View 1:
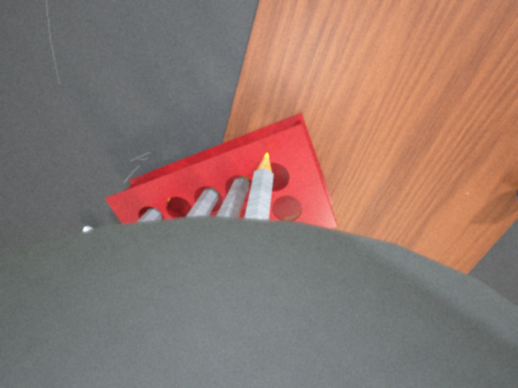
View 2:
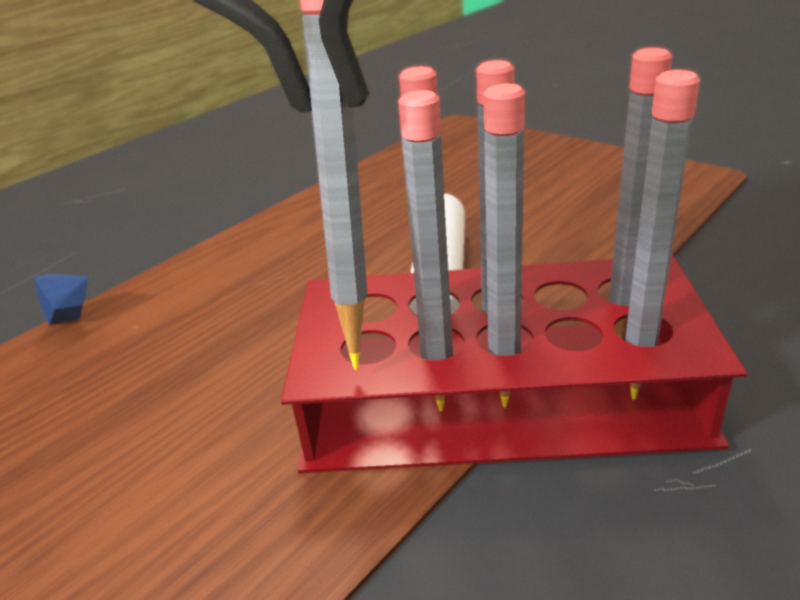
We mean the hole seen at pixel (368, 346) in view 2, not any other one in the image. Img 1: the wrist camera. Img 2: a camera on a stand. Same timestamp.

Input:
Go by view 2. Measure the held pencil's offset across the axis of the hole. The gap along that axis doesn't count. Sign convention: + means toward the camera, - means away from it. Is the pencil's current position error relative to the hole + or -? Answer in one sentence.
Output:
The error is +.
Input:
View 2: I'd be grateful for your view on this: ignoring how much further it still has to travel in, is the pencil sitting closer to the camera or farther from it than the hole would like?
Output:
closer
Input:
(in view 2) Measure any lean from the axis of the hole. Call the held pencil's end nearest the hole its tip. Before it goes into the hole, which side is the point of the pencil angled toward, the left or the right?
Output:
It's angled toward the left.
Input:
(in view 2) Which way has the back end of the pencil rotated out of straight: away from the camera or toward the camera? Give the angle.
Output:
Away from the camera, 9°
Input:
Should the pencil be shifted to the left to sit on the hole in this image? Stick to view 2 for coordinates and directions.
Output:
No
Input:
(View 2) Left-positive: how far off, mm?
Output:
4.8 mm
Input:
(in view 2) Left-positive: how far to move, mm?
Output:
-4.8 mm
